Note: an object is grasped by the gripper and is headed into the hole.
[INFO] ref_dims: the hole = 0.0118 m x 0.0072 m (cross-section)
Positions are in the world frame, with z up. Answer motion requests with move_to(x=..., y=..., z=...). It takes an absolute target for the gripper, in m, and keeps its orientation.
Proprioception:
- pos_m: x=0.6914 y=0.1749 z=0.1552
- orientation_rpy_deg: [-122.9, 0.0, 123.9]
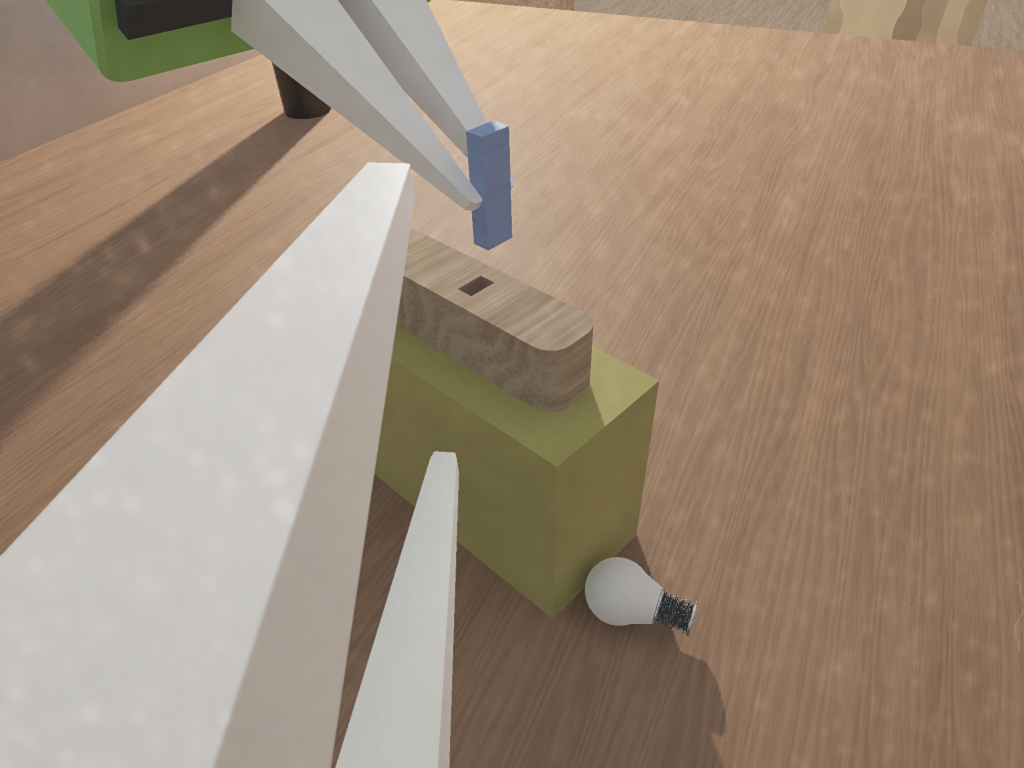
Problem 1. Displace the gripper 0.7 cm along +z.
move_to(x=0.6914, y=0.1749, z=0.1622)
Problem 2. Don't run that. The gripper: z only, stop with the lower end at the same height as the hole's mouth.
move_to(x=0.6914, y=0.1749, z=0.1330)
